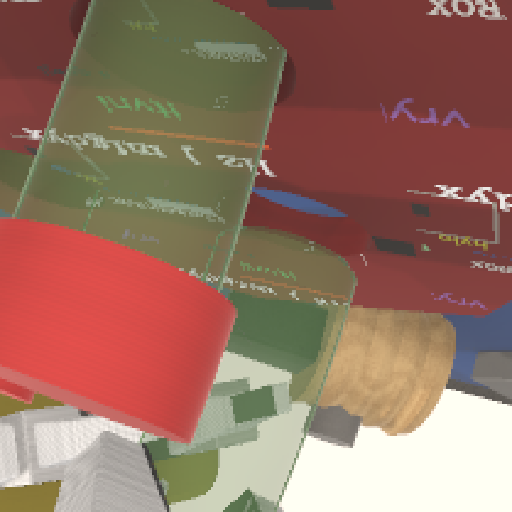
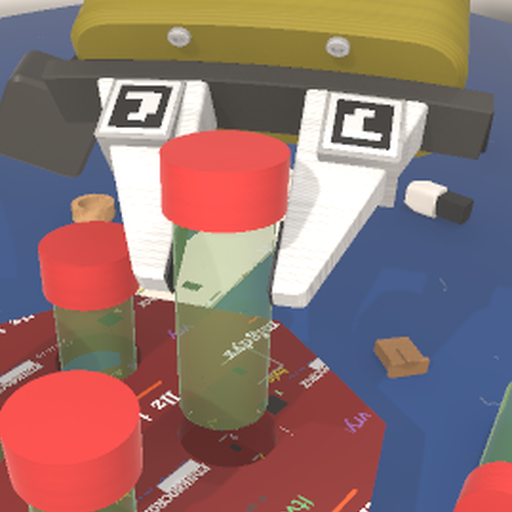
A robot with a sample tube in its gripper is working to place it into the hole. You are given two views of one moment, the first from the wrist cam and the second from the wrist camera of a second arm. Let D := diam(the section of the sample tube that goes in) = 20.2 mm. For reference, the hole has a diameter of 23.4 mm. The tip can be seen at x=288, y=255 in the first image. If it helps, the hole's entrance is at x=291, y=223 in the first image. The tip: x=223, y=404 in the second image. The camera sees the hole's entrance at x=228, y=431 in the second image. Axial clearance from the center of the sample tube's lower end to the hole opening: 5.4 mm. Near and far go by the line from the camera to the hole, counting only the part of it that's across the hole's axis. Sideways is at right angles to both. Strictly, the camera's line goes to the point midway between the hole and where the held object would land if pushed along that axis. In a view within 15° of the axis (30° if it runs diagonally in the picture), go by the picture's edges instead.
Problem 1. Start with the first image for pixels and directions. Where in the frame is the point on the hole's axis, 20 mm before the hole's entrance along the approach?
x=248, y=364
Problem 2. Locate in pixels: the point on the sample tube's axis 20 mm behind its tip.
x=237, y=400
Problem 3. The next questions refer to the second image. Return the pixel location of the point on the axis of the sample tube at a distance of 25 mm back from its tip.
x=223, y=312
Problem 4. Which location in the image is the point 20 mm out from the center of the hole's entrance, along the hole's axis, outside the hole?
x=231, y=362
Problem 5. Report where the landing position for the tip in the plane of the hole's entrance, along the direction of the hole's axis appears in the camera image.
x=222, y=422
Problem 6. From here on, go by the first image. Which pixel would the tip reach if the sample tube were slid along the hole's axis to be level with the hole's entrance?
x=298, y=217
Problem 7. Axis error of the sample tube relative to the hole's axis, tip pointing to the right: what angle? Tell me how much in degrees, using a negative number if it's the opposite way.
1
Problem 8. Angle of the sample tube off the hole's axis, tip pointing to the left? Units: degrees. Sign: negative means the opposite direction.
-1
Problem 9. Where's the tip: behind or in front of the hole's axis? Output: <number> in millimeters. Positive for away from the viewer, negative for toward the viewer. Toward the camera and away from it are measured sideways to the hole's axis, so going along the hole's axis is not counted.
-4
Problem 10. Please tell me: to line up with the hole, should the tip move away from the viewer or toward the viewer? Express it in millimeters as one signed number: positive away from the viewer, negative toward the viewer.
4
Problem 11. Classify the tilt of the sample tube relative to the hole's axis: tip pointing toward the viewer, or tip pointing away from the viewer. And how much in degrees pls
1° away
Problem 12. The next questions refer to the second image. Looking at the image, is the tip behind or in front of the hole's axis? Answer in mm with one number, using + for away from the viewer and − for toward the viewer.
3
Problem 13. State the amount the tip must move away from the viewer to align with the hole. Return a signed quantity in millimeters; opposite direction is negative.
-3
